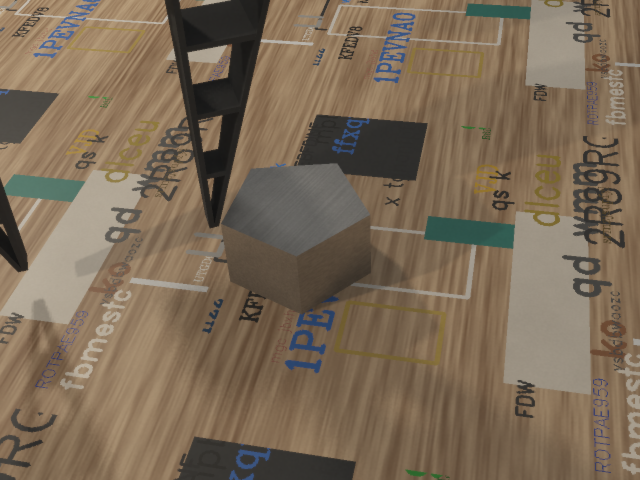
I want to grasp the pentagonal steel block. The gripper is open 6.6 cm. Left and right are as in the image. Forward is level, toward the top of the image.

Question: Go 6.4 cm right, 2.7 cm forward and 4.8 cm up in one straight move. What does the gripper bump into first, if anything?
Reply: The pentagonal steel block
